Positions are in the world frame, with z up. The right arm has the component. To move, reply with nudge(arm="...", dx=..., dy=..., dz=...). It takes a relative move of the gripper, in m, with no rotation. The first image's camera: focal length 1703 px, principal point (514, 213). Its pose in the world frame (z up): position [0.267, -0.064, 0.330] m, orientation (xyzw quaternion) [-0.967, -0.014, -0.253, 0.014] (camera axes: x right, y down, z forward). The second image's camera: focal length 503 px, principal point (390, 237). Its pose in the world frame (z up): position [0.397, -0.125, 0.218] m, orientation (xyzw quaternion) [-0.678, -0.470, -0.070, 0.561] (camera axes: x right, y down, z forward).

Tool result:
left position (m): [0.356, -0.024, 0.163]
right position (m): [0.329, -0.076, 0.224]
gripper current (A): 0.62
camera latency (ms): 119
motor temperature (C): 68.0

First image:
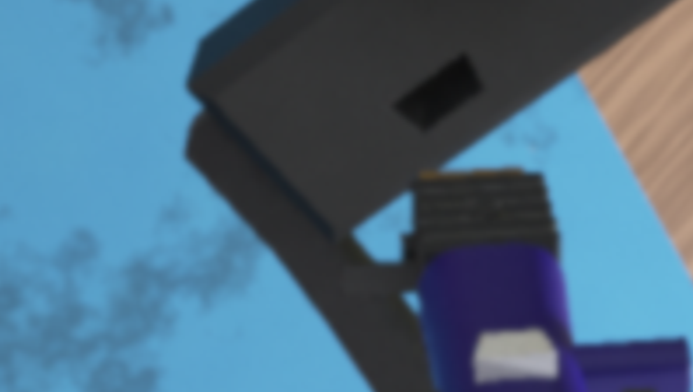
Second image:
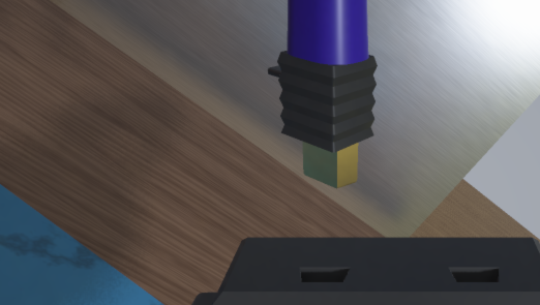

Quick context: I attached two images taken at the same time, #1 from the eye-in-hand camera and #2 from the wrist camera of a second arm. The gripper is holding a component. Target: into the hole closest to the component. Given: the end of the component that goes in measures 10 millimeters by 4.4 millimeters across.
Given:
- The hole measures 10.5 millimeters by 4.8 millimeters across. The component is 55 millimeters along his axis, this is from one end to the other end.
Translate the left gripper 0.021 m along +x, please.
nudge(arm="left", dx=0.021, dy=0.000, dz=0.000)
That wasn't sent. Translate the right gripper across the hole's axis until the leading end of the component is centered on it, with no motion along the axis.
nudge(arm="right", dx=-0.003, dy=0.000, dz=-0.002)
